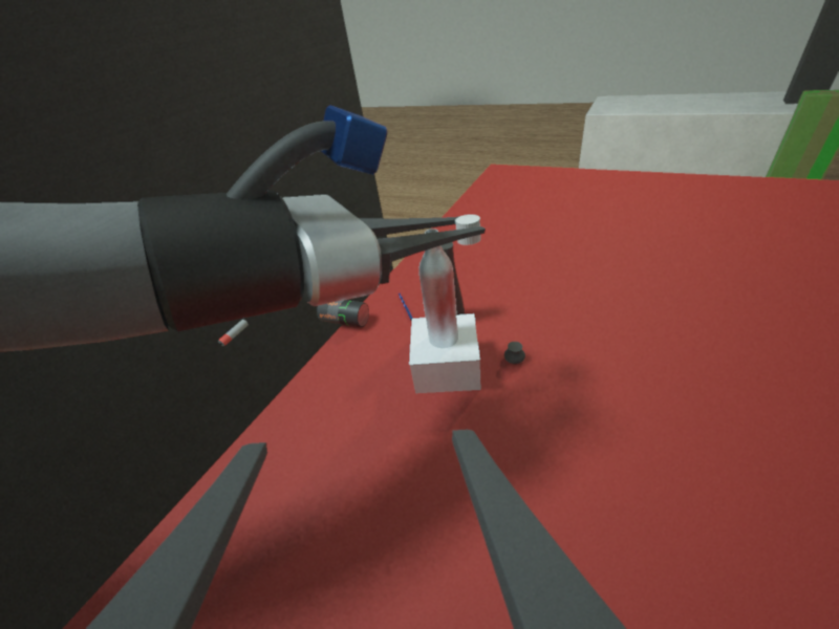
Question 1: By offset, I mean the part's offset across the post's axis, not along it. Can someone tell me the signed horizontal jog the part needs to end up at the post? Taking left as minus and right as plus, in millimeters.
-31 mm
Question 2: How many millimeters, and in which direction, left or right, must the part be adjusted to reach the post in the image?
31 mm, left
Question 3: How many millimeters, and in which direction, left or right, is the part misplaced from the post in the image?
31 mm, right
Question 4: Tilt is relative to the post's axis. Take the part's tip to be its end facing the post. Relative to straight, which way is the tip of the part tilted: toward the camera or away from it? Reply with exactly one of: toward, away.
toward
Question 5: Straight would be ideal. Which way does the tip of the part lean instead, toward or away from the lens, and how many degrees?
Toward the lens, 6°
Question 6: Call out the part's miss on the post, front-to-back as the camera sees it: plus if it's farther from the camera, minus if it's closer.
-24 mm
